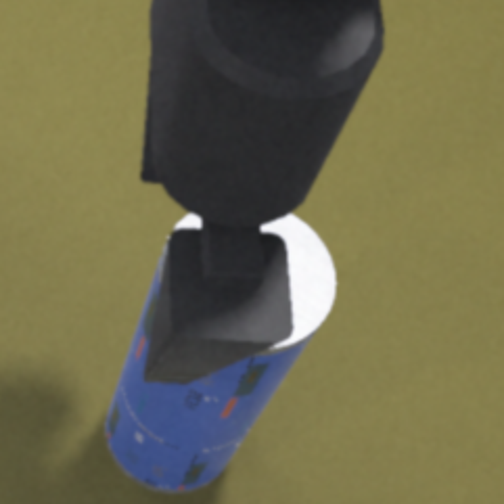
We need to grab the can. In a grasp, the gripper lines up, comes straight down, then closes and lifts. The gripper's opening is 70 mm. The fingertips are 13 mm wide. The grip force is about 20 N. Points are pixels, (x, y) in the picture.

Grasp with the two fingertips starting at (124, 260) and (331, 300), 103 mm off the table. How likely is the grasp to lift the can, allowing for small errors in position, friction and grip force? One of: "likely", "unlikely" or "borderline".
likely
